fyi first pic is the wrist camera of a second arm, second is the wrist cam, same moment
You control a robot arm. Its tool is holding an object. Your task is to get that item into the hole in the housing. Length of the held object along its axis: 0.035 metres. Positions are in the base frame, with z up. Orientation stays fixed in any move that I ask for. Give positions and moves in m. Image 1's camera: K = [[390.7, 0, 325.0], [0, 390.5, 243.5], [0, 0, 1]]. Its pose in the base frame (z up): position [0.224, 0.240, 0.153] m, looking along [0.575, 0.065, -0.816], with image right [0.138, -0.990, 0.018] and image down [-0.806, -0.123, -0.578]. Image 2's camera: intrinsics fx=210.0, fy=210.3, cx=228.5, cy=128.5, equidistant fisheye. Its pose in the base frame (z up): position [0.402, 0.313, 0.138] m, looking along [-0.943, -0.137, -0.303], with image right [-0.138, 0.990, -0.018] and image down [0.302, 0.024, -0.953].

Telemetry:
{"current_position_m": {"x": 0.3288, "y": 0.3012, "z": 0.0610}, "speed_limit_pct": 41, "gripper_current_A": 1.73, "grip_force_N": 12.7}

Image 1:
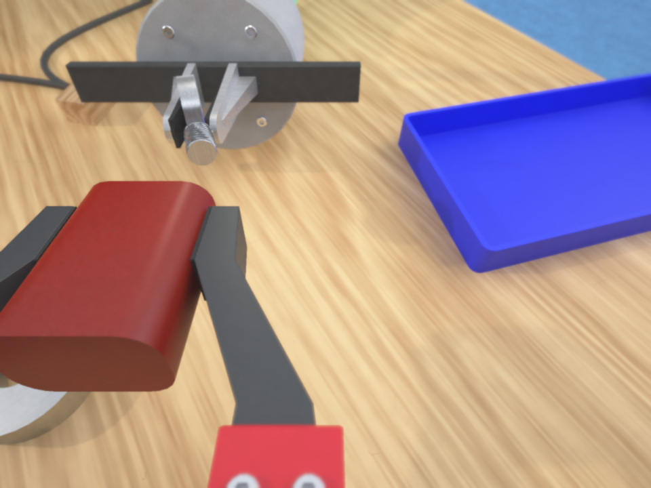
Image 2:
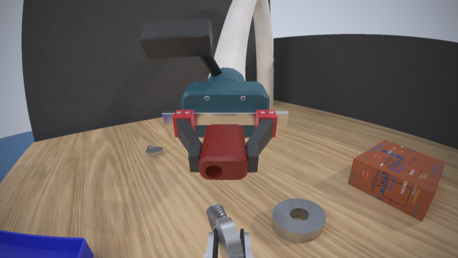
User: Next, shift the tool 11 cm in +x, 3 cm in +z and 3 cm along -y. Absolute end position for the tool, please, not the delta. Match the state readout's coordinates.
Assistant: {"x": 0.4388, "y": 0.2712, "z": 0.0910}
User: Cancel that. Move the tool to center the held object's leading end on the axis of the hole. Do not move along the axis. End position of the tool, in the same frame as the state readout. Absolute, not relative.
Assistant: {"x": 0.3293, "y": 0.2992, "z": 0.0622}
